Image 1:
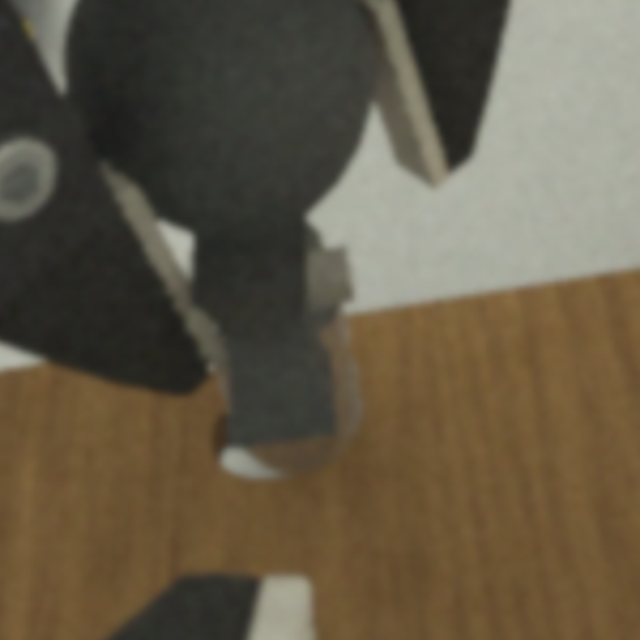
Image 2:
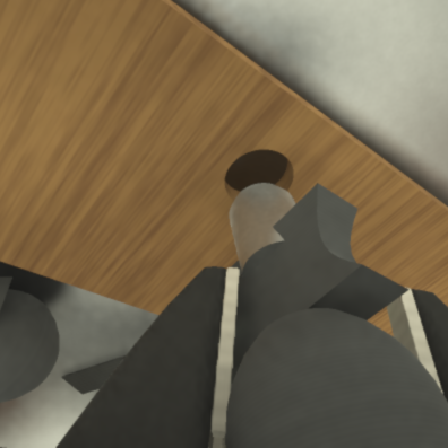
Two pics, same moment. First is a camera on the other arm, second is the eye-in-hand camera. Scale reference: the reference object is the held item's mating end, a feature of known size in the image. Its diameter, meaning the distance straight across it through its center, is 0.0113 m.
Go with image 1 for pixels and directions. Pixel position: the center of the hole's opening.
(277, 428)
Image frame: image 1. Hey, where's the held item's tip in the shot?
(301, 434)
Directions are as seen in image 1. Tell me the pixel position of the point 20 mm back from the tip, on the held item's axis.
(260, 252)
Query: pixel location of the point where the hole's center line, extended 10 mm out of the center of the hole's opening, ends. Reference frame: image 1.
(256, 344)
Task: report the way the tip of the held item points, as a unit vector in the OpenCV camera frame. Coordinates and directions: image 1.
[0.09, 0.79, 0.61]
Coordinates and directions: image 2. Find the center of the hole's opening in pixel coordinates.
(259, 179)
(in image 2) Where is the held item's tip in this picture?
(259, 204)
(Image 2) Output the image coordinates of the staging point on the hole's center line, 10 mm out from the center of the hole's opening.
(272, 218)
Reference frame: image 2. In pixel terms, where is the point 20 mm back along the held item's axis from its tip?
(291, 300)
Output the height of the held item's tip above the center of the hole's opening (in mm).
2
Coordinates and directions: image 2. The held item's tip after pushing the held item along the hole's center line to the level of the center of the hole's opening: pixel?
(257, 197)
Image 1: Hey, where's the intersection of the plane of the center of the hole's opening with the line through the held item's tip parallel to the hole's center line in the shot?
(304, 449)
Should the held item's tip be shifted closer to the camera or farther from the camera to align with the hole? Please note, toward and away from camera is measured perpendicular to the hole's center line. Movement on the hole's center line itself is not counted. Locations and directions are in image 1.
farther
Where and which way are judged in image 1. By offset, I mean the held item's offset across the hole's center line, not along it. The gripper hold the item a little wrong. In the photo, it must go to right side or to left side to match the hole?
Left side
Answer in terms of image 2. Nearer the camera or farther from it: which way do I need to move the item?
Nearer the camera.
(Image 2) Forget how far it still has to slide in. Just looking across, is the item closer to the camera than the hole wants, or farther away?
farther away
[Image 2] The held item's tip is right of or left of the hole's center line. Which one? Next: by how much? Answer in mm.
1 mm left
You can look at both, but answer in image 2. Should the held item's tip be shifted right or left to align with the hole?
right
